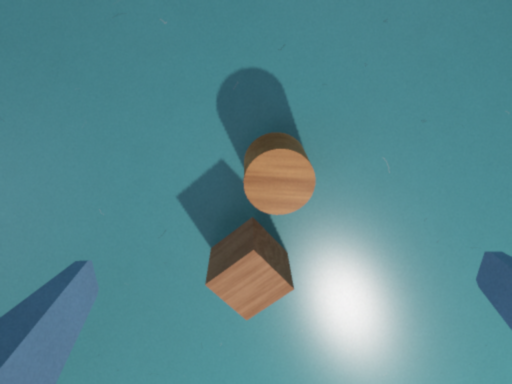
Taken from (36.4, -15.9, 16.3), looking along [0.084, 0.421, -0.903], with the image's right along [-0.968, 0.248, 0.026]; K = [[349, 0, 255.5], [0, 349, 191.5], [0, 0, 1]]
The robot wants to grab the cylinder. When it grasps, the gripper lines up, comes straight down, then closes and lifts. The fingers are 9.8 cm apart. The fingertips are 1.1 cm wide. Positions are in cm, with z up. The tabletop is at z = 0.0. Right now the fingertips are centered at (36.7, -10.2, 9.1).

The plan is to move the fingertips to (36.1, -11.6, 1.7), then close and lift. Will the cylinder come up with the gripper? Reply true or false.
false

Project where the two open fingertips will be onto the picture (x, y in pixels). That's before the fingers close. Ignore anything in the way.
(163, 133) and (392, 130)
